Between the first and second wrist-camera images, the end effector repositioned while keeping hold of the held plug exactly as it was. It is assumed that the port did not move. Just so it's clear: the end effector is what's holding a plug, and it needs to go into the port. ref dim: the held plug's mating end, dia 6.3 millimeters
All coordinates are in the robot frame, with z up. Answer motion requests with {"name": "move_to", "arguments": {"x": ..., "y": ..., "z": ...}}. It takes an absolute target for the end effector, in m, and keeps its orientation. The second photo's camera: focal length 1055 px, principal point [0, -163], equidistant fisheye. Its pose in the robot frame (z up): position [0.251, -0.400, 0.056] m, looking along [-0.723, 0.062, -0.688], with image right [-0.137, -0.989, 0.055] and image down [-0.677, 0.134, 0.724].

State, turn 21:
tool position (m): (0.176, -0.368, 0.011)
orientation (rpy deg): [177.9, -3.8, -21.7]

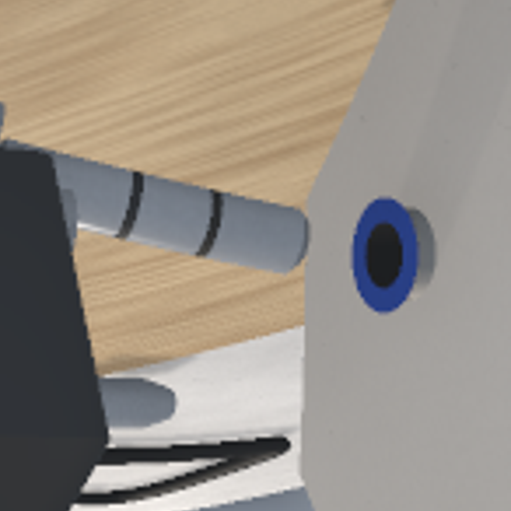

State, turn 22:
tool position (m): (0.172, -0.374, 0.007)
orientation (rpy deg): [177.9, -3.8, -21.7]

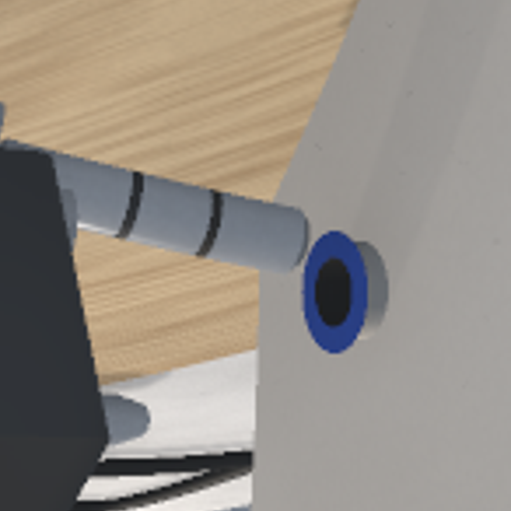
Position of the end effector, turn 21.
(0.176, -0.368, 0.011)
